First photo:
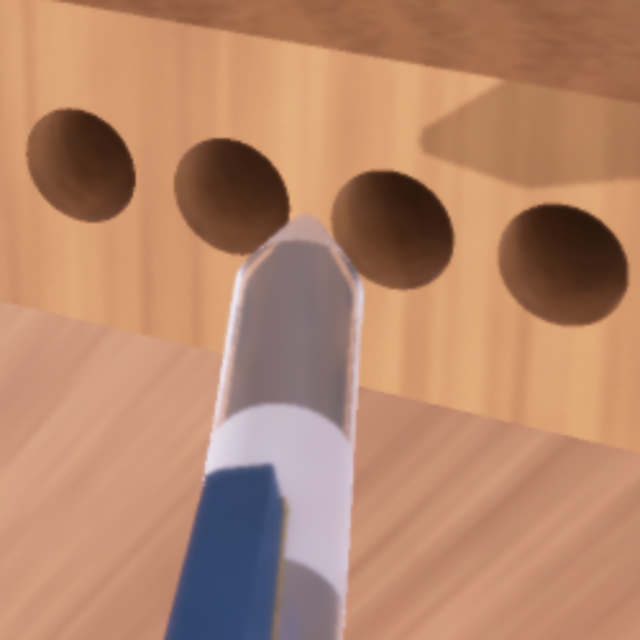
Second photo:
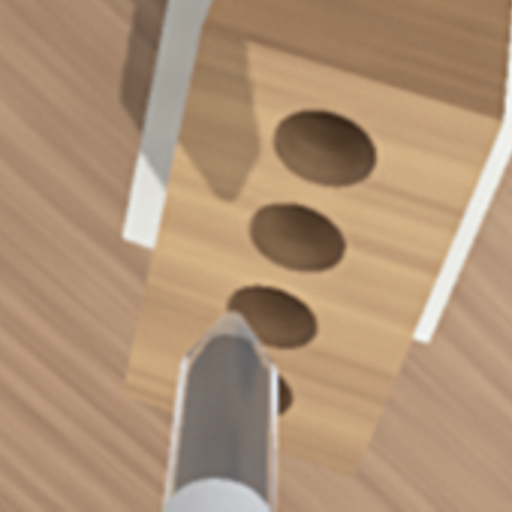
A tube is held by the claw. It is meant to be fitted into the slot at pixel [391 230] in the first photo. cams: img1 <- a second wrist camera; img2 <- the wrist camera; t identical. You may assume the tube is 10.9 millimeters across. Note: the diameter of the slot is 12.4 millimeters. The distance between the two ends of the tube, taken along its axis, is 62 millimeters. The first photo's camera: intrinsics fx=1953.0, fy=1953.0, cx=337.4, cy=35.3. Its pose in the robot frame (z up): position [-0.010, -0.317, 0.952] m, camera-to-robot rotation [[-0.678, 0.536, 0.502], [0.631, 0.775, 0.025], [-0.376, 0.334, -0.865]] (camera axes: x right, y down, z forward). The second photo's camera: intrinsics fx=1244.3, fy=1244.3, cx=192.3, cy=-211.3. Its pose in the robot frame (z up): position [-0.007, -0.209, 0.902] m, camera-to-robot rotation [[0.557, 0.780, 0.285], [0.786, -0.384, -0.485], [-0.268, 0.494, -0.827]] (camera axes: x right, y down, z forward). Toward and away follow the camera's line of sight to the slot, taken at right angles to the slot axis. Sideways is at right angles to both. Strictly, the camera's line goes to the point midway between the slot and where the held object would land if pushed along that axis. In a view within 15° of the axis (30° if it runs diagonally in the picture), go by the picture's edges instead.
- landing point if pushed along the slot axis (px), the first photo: (352, 176)
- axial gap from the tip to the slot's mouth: 11 mm
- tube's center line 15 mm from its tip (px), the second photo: (226, 410)
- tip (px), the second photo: (232, 321)
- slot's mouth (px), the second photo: (296, 238)
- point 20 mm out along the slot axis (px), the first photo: (309, 329)
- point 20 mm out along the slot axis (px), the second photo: (260, 380)
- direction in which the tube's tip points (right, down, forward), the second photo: [0.08, -0.22, 0.97]
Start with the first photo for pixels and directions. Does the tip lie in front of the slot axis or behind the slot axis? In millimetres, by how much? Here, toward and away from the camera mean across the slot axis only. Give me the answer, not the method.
2 mm in front
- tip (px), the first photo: (306, 226)
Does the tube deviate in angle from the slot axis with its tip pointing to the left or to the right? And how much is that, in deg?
20 deg left
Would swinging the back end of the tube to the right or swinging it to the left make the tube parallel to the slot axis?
left
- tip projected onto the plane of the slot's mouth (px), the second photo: (253, 246)
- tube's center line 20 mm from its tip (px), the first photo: (290, 369)
